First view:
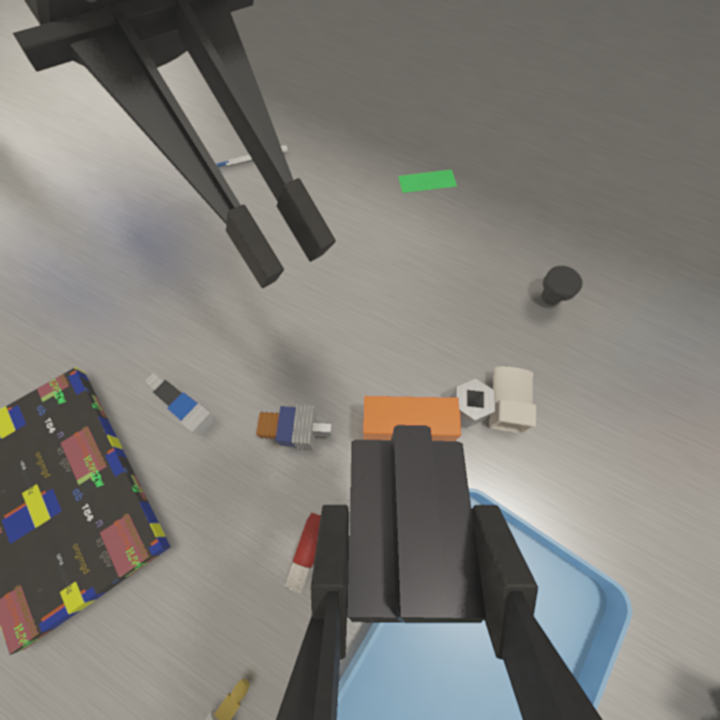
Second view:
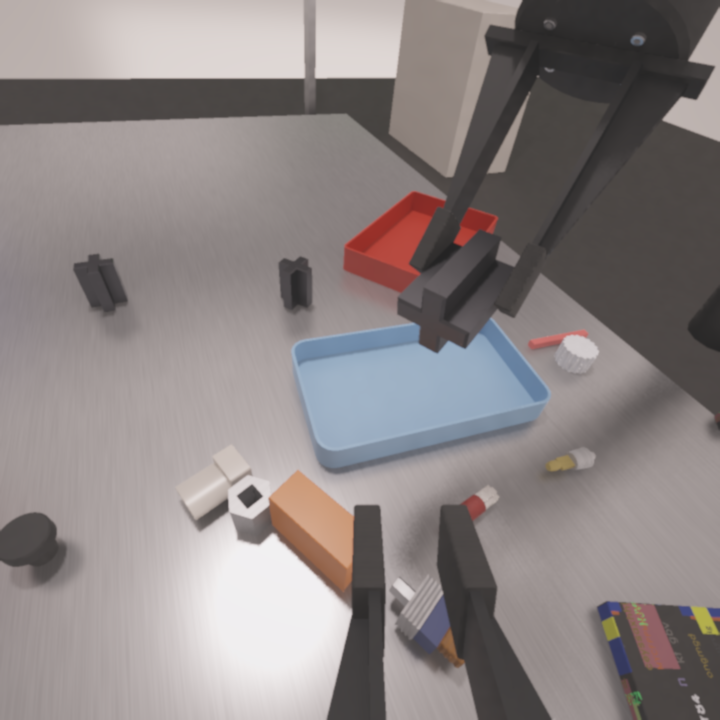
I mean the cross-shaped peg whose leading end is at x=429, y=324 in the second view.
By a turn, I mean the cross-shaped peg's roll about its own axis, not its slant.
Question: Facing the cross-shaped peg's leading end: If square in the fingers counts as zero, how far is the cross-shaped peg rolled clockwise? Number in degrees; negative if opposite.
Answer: -2

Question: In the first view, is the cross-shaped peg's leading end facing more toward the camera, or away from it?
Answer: Away
